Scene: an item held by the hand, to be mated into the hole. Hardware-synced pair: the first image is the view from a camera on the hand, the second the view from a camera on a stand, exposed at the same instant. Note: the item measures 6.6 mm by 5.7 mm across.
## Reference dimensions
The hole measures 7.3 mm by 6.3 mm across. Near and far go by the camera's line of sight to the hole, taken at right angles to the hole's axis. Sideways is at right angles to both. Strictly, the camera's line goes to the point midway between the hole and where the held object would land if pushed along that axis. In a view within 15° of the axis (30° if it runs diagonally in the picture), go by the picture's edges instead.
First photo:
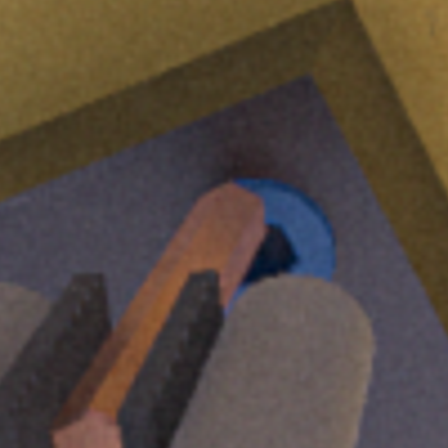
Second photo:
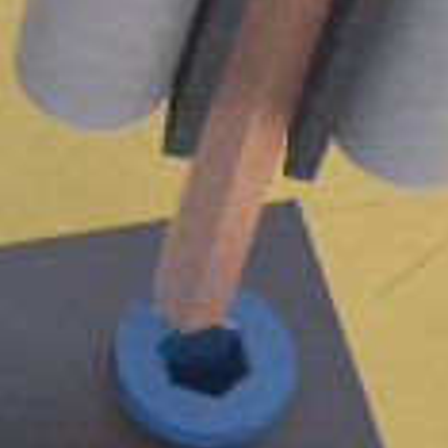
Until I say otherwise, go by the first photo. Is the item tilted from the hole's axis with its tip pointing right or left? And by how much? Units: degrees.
1° right
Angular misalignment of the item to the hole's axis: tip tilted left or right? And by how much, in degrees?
1° right
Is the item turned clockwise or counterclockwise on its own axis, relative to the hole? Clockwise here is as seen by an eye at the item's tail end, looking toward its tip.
clockwise
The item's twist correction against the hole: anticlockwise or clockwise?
The twist correction is anticlockwise.
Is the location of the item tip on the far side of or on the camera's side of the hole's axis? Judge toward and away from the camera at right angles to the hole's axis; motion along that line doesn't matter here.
camera's side
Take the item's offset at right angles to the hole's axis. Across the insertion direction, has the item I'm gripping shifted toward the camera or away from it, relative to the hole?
It has shifted toward the camera.
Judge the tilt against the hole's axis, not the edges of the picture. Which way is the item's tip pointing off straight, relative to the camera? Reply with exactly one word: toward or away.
toward
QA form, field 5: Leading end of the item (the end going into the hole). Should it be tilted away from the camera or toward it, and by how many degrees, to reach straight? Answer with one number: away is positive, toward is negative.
2°
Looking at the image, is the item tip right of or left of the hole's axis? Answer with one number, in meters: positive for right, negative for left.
-0.0037
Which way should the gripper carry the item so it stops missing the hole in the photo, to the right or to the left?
It should carry it to the right.
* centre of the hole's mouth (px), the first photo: (258,256)
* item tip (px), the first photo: (233,213)
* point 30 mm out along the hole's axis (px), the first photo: (201,389)
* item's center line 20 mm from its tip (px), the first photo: (185,295)
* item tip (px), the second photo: (189,299)
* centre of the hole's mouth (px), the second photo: (205,354)
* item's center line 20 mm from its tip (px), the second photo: (230,166)
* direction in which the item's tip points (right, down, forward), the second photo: [0.01, 0.47, 0.88]
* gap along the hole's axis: 0.0003 m
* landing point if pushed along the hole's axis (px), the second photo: (188,301)
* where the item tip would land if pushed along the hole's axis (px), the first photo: (234,212)
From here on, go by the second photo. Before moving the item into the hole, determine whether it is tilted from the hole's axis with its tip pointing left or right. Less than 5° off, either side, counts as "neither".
neither
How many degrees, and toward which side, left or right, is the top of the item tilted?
2 degrees, left
